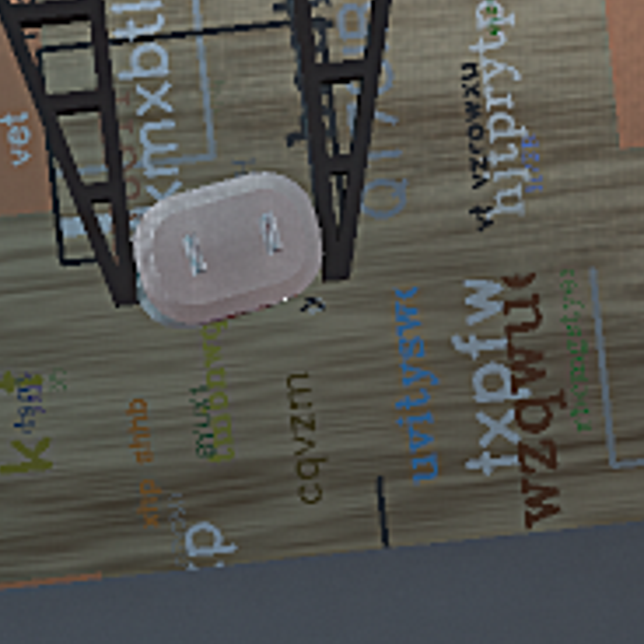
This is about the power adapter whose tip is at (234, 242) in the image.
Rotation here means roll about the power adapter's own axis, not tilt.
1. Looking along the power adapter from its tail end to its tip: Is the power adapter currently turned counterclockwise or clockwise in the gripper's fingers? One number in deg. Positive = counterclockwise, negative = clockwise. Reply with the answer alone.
-9.0
